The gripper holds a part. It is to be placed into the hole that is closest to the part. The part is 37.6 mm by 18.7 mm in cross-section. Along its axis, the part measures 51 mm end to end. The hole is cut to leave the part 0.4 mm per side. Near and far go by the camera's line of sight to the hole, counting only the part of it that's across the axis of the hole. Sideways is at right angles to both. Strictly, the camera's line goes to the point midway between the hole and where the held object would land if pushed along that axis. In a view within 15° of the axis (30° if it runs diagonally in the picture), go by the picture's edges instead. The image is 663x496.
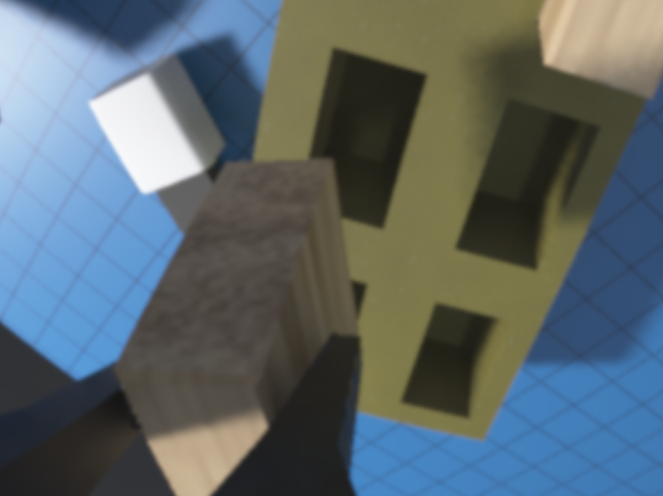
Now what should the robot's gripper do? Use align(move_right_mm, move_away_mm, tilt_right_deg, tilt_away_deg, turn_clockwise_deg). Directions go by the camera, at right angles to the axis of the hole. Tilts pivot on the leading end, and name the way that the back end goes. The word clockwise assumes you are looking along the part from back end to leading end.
align(3.4, -9.8, -2, 2, 18)
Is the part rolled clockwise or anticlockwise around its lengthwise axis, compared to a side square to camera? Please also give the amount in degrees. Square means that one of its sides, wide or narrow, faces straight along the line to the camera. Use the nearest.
25° anticlockwise
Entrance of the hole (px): [358, 144]
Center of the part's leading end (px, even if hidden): [296, 249]
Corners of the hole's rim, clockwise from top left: [332, 46], [428, 74], [383, 229], [298, 205]
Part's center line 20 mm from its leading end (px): [273, 322]
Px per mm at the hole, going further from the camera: 4.2
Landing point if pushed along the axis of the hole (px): [328, 174]
